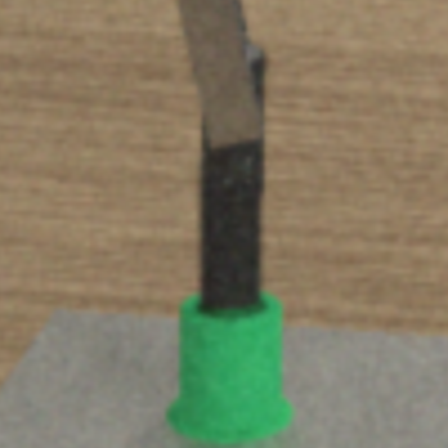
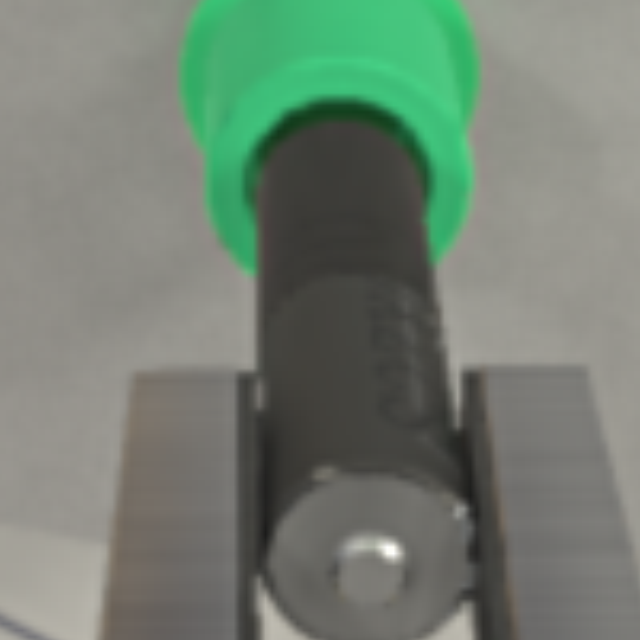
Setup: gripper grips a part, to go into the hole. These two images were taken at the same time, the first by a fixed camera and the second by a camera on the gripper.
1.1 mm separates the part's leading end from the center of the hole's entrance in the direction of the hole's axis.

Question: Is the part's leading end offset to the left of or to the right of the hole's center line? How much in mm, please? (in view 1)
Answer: left, 0.3 mm
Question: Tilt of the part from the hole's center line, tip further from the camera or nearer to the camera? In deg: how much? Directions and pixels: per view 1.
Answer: 0°
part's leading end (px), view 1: (229, 299)
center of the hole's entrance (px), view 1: (231, 305)
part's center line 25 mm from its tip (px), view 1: (232, 159)
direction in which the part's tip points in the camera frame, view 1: [-0.05, 0.97, 0.23]
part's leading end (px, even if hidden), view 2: (339, 195)
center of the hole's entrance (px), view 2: (338, 184)
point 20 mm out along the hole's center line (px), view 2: (349, 324)
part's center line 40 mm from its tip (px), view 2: (365, 519)
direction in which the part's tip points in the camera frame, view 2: [0.01, -0.31, 0.95]
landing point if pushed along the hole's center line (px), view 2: (338, 188)
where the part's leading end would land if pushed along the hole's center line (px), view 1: (229, 305)
